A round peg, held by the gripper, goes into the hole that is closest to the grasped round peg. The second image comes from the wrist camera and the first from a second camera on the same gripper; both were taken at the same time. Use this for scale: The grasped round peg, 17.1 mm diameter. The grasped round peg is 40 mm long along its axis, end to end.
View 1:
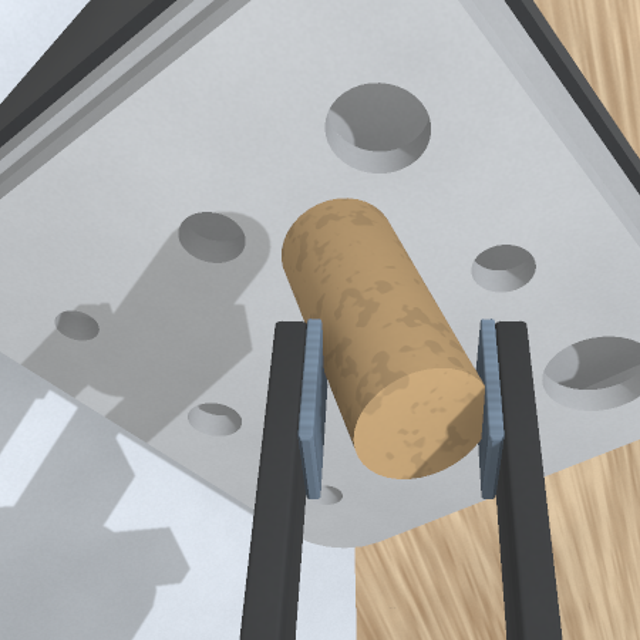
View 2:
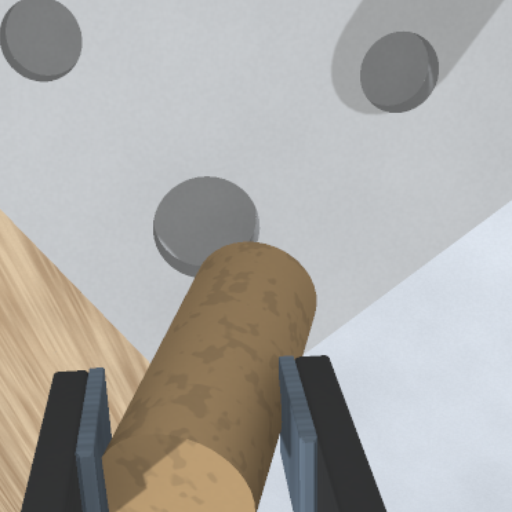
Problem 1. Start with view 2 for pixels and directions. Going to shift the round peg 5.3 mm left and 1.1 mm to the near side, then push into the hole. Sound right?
No. Swing the round peg's tail end 18° right and 7° to the near side, pivoting on its leading end. Then make that move, and slide it straight in.
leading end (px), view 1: (338, 250)
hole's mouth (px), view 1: (378, 130)
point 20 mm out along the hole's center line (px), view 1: (376, 207)
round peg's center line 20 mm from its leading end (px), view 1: (376, 328)
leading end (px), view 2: (254, 296)
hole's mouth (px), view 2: (206, 228)
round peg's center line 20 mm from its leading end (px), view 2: (220, 382)
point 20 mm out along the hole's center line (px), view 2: (212, 270)
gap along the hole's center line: 30.2 mm
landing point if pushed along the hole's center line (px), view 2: (238, 229)
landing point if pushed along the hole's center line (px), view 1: (345, 128)
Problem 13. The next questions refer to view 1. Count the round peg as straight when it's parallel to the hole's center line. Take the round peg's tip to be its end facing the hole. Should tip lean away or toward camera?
toward
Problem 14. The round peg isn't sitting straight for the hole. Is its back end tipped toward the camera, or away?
Toward
